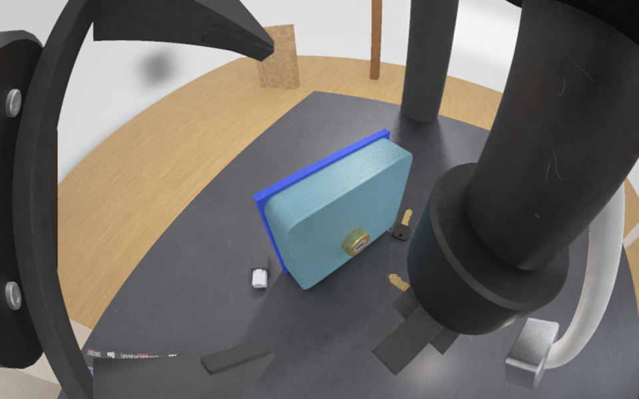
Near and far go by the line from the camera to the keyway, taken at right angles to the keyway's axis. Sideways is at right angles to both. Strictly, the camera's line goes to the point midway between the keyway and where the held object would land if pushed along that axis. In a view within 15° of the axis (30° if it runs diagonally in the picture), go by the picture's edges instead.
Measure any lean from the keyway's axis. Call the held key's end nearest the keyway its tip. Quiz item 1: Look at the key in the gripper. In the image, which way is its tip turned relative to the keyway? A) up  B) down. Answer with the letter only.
B
